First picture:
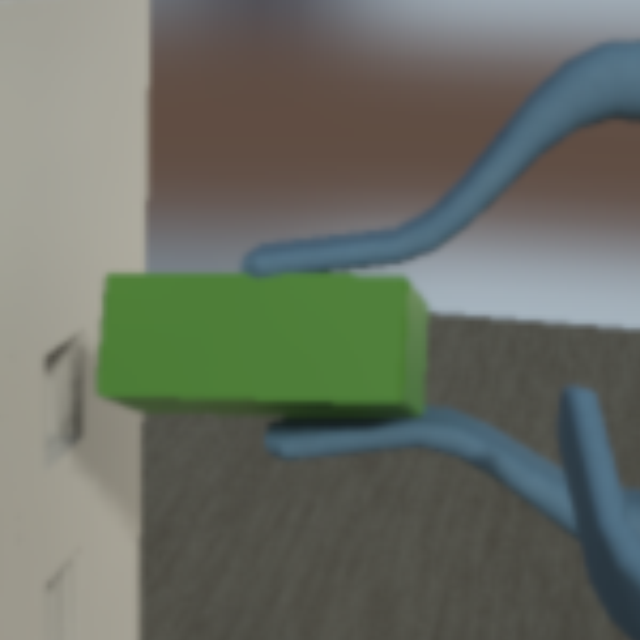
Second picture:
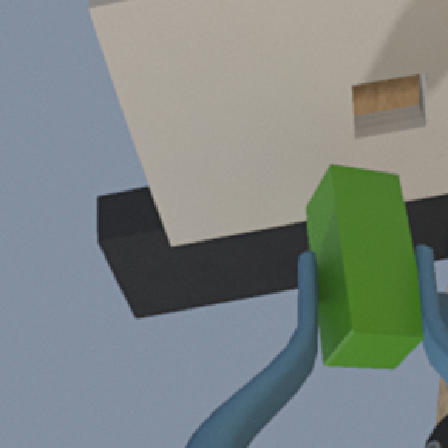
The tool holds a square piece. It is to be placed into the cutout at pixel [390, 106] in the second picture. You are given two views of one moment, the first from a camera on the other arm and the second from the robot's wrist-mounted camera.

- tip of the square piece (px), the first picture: (119, 344)
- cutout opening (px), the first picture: (65, 398)
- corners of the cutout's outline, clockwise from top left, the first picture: (45, 356), (84, 327), (83, 436), (44, 472)
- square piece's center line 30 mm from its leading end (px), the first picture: (361, 349)
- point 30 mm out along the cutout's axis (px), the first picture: (289, 420)
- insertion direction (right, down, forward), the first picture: [-0.98, -0.08, 0.20]
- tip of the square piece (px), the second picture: (351, 189)
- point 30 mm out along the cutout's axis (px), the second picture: (429, 221)
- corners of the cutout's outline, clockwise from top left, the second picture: (351, 85), (428, 72), (426, 126), (355, 139)
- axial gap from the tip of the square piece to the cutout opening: 10.6 mm
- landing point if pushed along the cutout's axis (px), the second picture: (341, 151)
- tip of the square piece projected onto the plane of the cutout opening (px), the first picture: (37, 337)
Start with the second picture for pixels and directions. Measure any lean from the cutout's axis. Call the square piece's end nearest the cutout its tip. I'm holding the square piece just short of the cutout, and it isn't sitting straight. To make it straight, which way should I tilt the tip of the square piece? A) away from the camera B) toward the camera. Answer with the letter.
A
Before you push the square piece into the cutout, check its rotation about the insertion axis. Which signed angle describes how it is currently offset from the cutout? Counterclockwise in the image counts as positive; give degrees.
-24°
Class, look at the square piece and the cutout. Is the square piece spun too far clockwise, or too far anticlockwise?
clockwise
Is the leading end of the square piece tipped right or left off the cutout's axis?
right
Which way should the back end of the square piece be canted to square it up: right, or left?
It should be canted right.
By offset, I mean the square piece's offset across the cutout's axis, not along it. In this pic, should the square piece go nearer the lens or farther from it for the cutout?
Nearer
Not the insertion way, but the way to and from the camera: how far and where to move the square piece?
8.7 mm closer to the camera
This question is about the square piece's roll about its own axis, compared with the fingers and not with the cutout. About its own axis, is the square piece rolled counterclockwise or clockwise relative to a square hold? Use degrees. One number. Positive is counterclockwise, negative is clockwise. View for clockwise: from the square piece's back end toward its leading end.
-24
